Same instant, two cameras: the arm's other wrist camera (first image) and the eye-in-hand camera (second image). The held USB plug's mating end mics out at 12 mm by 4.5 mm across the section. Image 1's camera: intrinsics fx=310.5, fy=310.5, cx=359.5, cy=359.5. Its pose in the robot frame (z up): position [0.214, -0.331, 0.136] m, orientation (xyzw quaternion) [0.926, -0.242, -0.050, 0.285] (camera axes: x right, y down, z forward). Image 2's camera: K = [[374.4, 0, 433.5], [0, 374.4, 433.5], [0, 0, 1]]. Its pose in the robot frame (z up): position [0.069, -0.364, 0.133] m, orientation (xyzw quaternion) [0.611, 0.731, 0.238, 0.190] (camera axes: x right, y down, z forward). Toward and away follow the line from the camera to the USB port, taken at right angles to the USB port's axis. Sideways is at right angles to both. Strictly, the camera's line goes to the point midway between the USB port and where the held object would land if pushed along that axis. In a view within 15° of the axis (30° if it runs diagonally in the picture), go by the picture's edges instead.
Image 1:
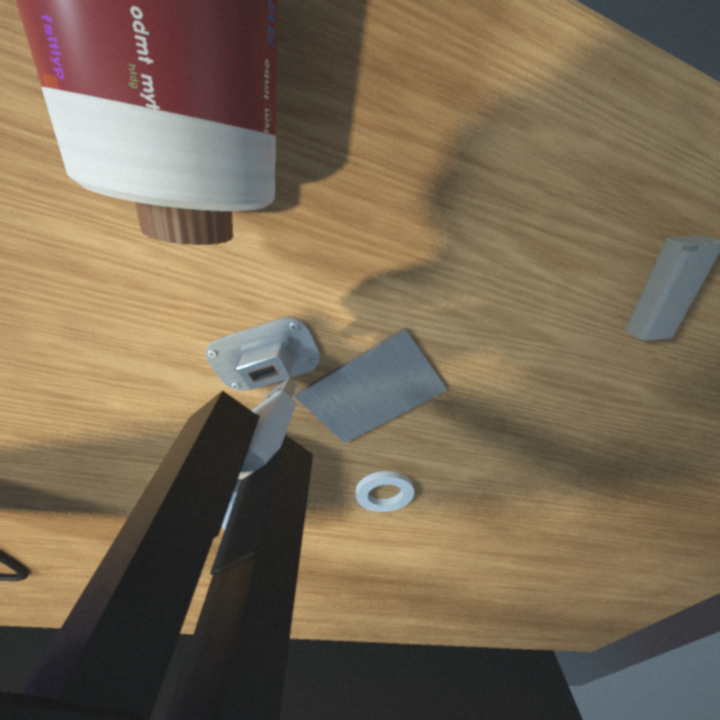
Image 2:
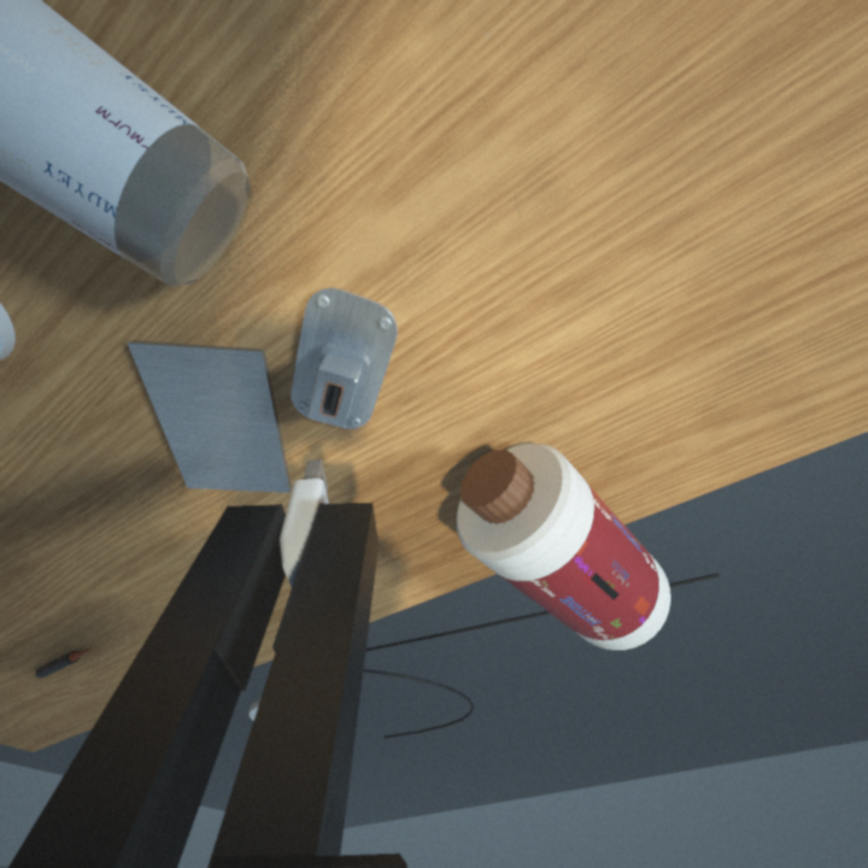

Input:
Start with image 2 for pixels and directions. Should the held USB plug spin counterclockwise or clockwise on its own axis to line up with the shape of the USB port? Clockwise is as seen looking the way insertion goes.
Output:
clockwise
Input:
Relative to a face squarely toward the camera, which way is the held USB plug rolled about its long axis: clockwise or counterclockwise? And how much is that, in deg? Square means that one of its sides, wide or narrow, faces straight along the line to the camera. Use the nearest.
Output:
18 degrees counterclockwise
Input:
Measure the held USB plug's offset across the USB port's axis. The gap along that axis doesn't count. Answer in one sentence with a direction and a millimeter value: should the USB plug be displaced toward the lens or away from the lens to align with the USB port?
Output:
It should be displaced 14.7 mm toward the lens.
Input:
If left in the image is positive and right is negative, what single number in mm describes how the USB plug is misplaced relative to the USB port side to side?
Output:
-4.5 mm
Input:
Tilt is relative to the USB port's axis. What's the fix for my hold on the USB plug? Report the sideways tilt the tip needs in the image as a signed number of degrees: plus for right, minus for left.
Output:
6°
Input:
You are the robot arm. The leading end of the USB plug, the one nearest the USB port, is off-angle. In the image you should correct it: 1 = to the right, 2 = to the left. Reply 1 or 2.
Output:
1
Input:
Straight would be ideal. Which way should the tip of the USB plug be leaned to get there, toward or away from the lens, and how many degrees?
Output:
Toward the lens, 4°
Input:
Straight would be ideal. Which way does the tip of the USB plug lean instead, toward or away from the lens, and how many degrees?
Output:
Away from the lens, 4°
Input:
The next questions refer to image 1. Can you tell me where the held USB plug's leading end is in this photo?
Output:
(282, 389)
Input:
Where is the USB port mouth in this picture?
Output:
(263, 373)
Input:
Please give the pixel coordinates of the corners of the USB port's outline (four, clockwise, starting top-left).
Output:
(248, 373), (273, 365), (278, 373), (253, 381)
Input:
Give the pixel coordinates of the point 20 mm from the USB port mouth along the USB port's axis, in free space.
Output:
(252, 402)
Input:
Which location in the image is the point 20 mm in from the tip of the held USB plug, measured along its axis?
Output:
(266, 422)
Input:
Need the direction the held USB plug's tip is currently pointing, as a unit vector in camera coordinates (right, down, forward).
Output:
[0.05, -0.48, 0.88]
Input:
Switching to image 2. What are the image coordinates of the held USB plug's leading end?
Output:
(318, 474)
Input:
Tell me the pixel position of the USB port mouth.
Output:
(331, 400)
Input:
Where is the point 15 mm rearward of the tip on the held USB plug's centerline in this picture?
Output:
(312, 507)
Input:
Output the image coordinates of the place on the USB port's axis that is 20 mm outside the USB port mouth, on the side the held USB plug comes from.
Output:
(317, 433)
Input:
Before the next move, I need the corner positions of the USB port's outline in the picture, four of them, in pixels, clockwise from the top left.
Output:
(328, 383), (342, 387), (334, 416), (321, 412)
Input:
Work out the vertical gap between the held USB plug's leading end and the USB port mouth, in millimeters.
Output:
21.3
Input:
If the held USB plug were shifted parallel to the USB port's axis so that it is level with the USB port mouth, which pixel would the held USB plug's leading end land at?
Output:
(331, 435)
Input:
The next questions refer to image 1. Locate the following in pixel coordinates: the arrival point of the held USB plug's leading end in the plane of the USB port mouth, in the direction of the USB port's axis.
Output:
(290, 358)
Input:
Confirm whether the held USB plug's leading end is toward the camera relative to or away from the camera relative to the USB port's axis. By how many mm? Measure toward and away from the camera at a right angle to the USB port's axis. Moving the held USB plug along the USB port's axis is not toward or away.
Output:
12.1 mm toward
